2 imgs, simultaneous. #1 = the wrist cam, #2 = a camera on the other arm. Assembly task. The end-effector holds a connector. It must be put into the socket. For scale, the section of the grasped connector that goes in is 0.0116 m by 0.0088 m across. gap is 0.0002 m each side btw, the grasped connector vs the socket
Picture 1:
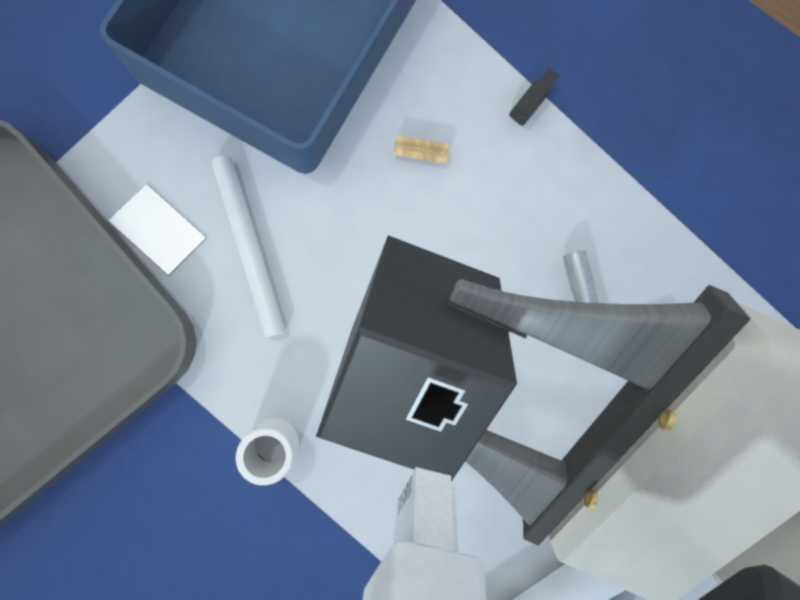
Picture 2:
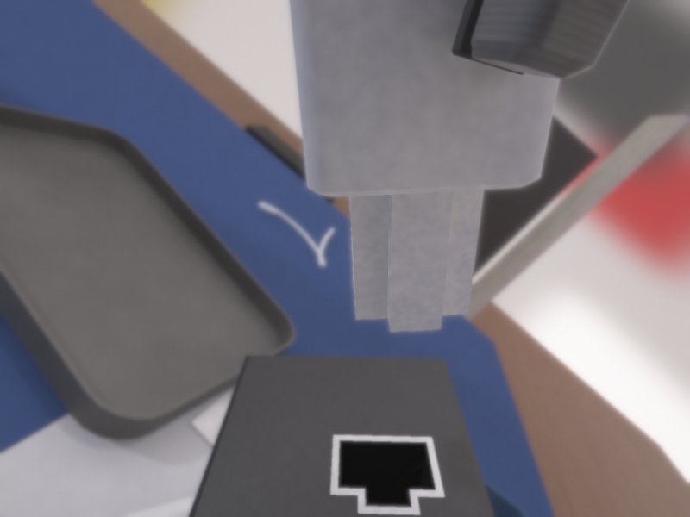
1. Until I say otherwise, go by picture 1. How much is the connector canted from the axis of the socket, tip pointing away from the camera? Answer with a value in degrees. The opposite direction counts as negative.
-5
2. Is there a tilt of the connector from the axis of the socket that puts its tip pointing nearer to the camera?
Yes
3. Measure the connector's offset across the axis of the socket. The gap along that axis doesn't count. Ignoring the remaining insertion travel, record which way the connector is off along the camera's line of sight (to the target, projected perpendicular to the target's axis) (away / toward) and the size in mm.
Toward, 1.8 mm
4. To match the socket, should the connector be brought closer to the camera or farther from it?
Farther
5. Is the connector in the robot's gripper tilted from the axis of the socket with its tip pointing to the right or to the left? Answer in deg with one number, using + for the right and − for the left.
-3
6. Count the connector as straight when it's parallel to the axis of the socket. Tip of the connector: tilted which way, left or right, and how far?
3° to the left
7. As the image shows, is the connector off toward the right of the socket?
No
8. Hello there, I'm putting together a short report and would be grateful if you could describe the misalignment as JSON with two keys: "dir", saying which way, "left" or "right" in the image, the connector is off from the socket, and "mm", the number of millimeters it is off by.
{"dir": "left", "mm": 1.4}
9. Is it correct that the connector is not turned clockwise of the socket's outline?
Yes
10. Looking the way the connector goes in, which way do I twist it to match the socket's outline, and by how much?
Clockwise, 2°
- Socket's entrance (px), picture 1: (434, 405)
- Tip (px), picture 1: (422, 488)
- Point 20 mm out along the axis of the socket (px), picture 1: (430, 478)
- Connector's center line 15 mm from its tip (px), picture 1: (420, 574)
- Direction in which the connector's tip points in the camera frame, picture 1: [0.05, -0.58, 0.81]
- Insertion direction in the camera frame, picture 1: [0.10, -0.51, 0.86]
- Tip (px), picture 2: (407, 300)
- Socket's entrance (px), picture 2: (384, 464)
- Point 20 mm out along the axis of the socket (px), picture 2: (395, 339)
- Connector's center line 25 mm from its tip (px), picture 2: (416, 44)
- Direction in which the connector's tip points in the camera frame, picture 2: [0.05, 0.87, 0.50]
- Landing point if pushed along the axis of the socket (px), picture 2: (392, 451)
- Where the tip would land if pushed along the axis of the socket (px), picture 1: (428, 399)
